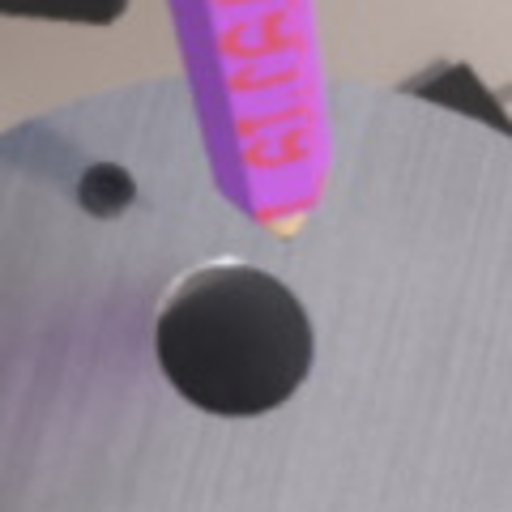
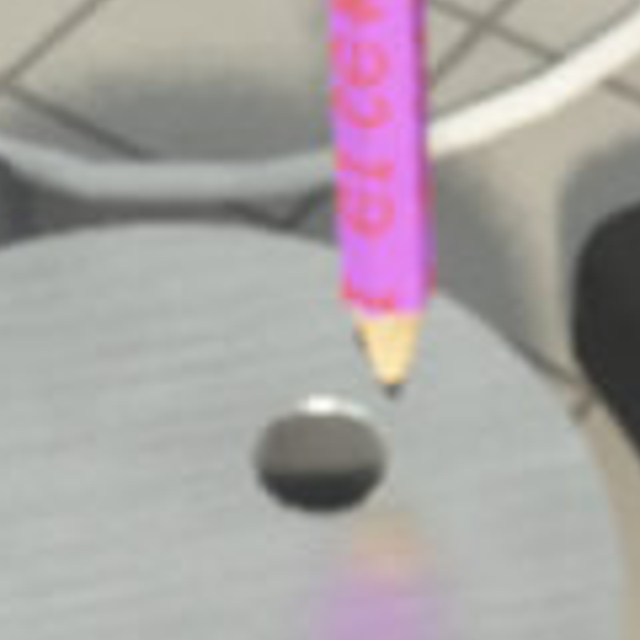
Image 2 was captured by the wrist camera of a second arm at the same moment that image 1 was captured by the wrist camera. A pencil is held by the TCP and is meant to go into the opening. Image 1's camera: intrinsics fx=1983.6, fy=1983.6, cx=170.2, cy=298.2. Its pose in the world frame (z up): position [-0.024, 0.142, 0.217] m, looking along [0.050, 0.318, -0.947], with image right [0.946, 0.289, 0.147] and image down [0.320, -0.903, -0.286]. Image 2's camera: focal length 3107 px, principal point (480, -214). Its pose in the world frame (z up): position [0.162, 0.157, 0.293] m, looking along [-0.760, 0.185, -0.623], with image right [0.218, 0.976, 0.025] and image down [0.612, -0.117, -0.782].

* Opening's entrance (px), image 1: (234, 338)
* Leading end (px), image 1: (285, 236)
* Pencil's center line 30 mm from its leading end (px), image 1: (244, 22)
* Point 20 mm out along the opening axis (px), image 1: (289, 255)
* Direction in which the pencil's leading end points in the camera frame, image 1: [0.13, 0.38, 0.91]
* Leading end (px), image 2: (392, 398)
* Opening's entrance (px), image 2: (322, 457)
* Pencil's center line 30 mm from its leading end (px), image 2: (380, 87)
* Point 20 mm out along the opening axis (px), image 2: (320, 302)
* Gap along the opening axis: 7 mm
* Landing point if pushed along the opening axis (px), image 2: (392, 452)
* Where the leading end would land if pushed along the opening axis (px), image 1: (265, 267)
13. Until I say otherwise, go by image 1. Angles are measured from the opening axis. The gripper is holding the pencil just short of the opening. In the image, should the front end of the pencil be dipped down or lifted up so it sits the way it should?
up
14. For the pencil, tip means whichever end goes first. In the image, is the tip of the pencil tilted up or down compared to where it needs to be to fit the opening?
down
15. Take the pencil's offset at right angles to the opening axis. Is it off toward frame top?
Yes
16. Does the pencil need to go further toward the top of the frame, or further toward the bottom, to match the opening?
Further toward the bottom
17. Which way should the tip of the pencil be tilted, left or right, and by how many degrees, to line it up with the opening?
Left, 16 degrees
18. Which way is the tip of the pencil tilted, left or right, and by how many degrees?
Right, 16 degrees
